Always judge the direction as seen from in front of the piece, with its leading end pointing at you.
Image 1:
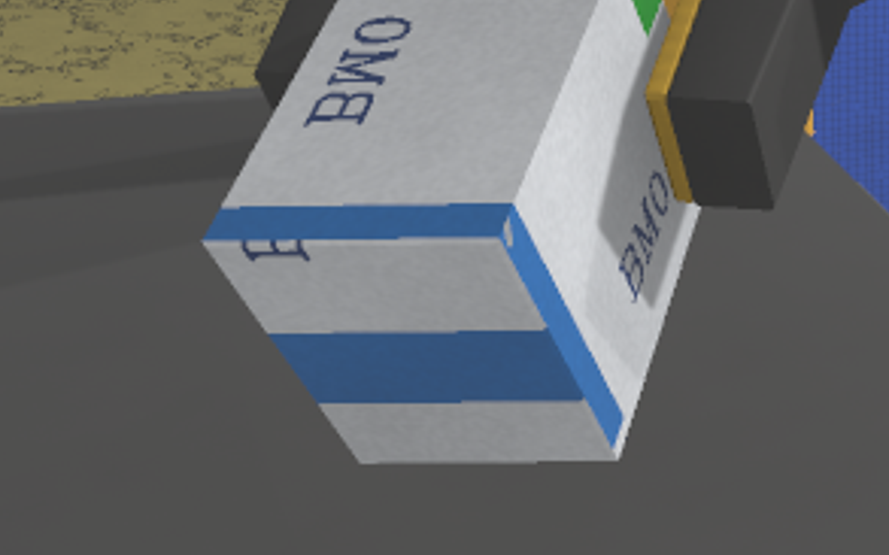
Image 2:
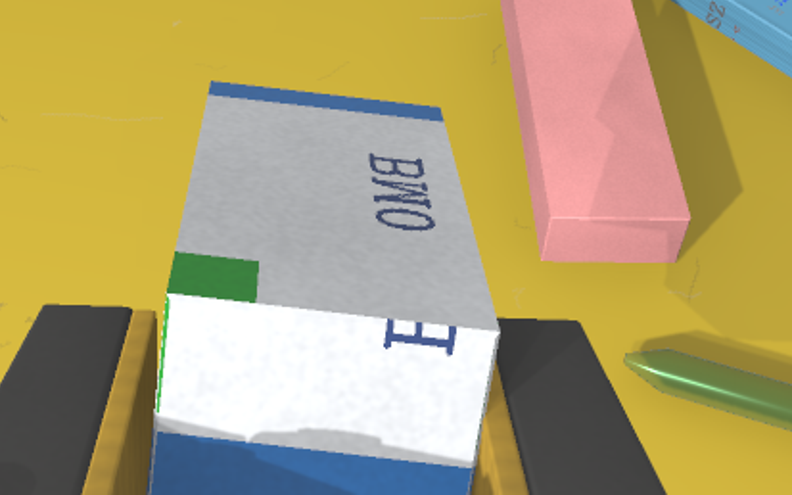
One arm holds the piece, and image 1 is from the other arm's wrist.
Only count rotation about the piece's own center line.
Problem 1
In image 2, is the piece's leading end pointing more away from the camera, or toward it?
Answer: away
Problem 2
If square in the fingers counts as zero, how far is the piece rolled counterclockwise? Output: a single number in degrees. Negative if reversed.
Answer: 6
